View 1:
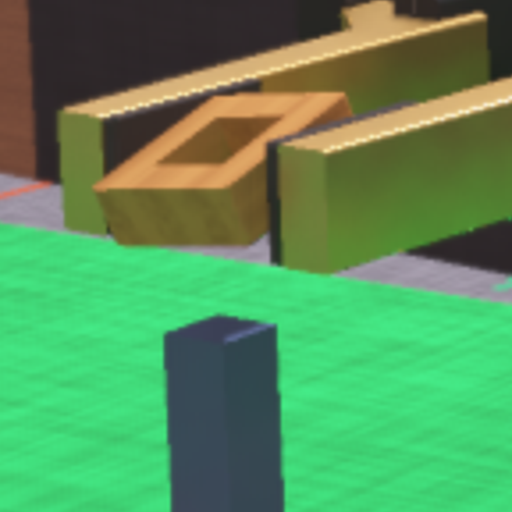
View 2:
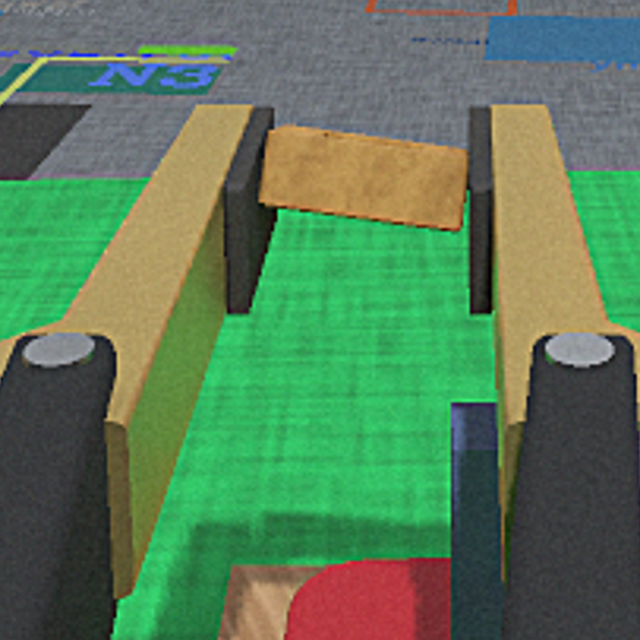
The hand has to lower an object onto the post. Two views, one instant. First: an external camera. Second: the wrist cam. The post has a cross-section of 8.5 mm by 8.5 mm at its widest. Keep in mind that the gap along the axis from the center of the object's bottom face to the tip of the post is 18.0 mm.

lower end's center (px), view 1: [243, 198]
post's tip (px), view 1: [220, 328]
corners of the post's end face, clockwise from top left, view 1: [162, 333], [217, 313], [277, 324], [222, 344]
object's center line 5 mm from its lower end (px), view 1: [225, 156]
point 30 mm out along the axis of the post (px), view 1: [207, 55]
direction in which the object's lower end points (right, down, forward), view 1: [0.28, 0.90, 0.35]
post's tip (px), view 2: [495, 425]
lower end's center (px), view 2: [363, 210]
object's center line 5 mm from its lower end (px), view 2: [370, 159]
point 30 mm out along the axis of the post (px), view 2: [496, 127]
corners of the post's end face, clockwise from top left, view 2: [450, 402], [536, 401], [542, 448], [452, 450]
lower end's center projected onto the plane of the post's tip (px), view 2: [365, 376]
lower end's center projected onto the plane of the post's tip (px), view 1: [250, 368]
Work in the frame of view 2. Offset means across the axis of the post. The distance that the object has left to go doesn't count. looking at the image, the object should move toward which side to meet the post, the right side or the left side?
the right side
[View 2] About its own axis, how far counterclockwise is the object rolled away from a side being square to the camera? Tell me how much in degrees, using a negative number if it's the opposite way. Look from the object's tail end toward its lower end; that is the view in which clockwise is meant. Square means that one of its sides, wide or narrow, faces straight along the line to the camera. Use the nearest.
-1.7
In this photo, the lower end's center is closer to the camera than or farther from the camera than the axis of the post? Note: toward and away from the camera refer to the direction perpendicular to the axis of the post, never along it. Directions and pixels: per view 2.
farther
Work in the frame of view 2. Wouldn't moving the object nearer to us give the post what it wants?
Yes
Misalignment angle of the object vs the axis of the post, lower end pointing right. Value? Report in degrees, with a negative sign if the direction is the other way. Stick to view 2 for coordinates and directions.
-8.1
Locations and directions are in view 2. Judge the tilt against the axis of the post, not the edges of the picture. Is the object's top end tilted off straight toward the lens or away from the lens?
Away from the lens, 18.0 degrees.
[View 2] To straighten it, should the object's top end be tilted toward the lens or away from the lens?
Toward the lens, 18.0 degrees.
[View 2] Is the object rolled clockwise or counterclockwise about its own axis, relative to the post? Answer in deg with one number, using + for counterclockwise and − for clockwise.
-1.5
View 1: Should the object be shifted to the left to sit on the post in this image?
Yes
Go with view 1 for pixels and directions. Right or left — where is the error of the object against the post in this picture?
Right
